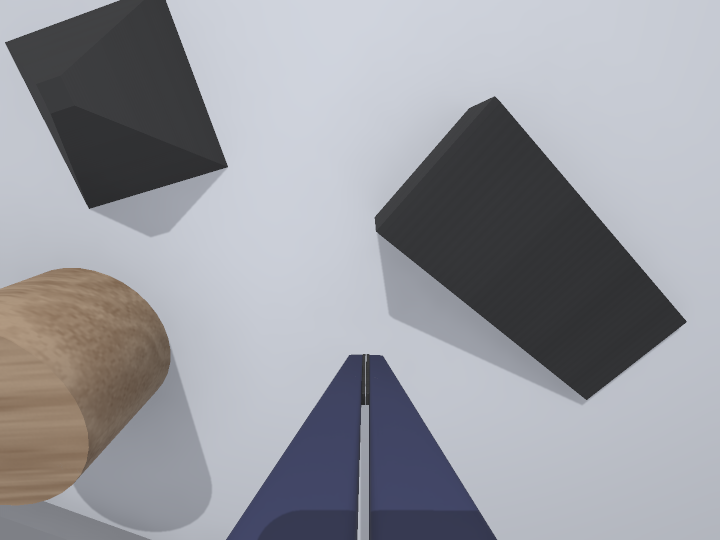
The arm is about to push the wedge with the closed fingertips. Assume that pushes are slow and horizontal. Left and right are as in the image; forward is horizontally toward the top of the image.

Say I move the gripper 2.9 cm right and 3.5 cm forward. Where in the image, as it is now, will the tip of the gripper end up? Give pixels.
(461, 261)

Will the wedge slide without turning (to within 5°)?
No.

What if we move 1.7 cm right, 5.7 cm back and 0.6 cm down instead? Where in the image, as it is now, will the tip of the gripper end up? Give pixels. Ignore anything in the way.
(406, 474)

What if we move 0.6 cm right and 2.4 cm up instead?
(386, 406)
